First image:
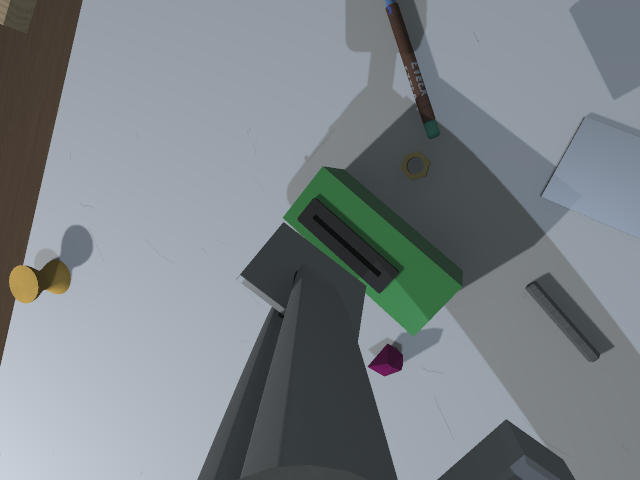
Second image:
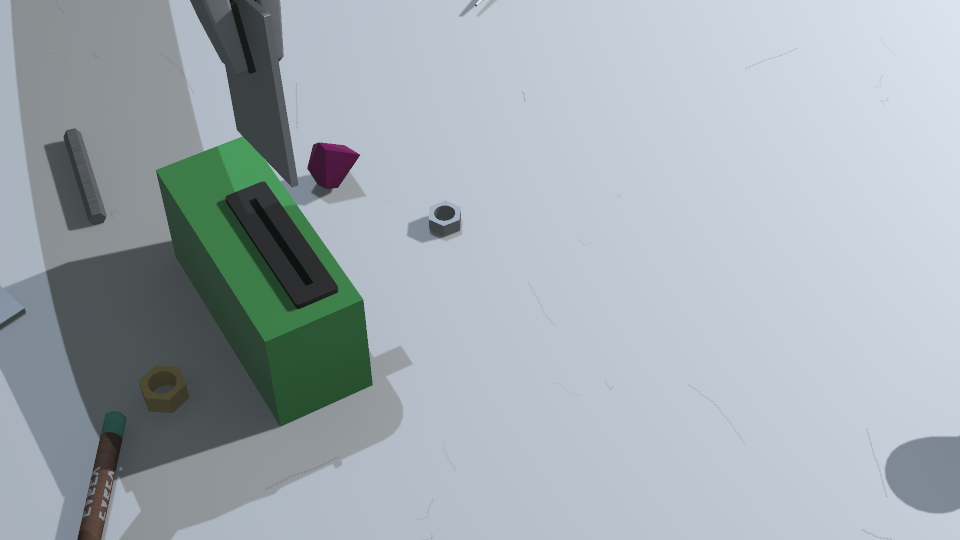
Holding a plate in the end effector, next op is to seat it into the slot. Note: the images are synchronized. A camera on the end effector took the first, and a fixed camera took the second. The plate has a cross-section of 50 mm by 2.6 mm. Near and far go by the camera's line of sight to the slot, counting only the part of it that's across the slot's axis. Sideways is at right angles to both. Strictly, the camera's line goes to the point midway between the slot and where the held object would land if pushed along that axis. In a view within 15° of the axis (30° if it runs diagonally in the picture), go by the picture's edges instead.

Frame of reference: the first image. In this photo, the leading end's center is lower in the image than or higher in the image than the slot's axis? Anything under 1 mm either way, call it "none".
none
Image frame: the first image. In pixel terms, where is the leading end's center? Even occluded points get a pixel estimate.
x=323, y=255
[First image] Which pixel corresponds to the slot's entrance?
x=346, y=245
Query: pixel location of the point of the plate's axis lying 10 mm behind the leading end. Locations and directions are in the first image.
x=320, y=263
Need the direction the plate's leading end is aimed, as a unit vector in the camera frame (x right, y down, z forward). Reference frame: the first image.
[0.17, -0.30, 0.94]
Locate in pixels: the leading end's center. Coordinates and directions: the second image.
x=266, y=157
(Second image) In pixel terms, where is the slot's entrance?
x=280, y=240
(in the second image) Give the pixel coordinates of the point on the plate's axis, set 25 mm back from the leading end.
x=256, y=94
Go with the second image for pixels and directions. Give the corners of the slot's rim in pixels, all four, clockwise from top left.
x=248, y=200, x=255, y=197, x=313, y=282, x=305, y=286
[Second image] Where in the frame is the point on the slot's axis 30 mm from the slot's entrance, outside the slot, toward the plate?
x=271, y=183
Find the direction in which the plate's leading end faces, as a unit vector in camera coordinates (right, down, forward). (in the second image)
[0.08, 0.83, 0.55]
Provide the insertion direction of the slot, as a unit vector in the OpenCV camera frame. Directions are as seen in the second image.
[0.02, 0.67, 0.74]
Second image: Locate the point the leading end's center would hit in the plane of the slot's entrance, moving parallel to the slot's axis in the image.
x=280, y=241
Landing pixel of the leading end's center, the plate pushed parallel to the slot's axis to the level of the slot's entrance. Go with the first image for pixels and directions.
x=346, y=244
